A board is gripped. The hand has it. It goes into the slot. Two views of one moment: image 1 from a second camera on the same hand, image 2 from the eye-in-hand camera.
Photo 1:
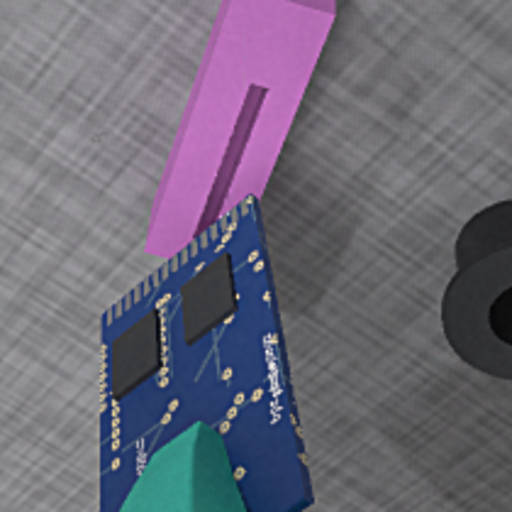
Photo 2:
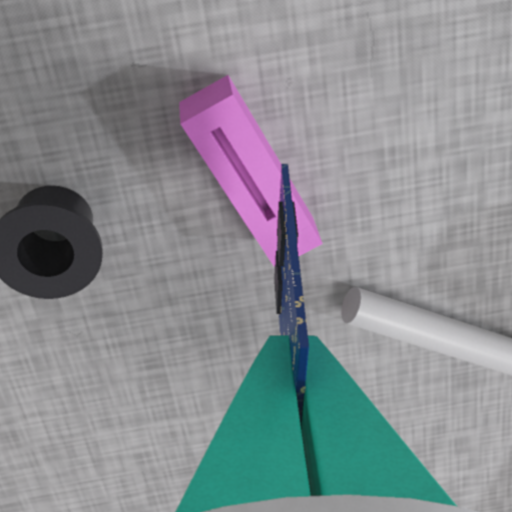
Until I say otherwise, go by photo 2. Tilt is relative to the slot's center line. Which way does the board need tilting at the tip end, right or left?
Left

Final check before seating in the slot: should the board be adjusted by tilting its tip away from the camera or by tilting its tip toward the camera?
It should be adjusted by tilting its tip 4° away from the camera.

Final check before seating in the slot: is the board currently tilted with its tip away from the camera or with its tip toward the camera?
It is tilted with its tip 4° toward the camera.

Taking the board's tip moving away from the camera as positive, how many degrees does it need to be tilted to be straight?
4°

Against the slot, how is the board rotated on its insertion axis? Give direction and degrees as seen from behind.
Clockwise 29°

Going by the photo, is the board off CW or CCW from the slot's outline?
It's off 29° CW.

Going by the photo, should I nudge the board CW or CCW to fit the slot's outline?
Nudge it 29° CCW.

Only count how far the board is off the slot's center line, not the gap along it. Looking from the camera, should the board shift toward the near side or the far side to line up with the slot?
Far side

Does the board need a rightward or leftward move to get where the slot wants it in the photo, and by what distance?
Leftward, 7 mm

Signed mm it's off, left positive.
-7 mm

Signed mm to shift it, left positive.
7 mm
